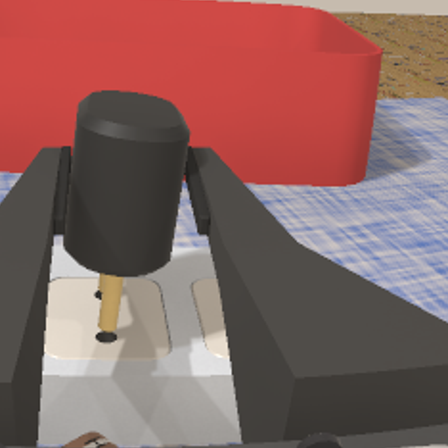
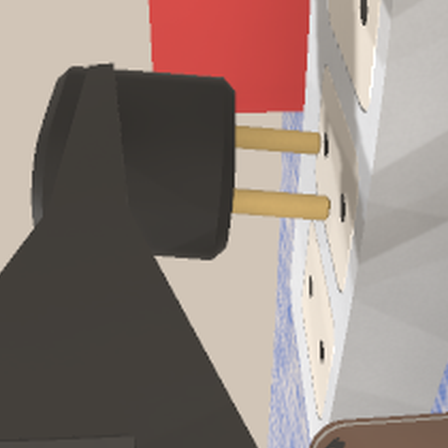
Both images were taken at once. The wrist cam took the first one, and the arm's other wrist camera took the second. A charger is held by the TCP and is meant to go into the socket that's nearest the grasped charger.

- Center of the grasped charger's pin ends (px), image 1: (106, 308)
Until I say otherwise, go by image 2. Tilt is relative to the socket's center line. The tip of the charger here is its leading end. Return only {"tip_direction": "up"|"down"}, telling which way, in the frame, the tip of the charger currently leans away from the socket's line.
{"tip_direction": "down"}
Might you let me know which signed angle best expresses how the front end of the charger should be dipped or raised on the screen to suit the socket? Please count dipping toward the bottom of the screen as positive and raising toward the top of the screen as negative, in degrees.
-6°
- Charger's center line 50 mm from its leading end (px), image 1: (133, 107)
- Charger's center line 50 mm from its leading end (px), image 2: (49, 152)
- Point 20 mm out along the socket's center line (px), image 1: (108, 242)
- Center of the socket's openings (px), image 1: (105, 315)
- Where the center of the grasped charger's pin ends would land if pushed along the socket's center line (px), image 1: (106, 315)
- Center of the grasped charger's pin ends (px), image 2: (323, 174)
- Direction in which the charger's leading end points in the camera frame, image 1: [-0.12, 0.97, 0.23]
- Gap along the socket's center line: 1.9 mm
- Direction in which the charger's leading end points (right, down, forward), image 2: [0.99, 0.08, -0.07]
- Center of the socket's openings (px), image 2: (333, 175)
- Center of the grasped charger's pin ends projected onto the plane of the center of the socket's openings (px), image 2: (334, 174)
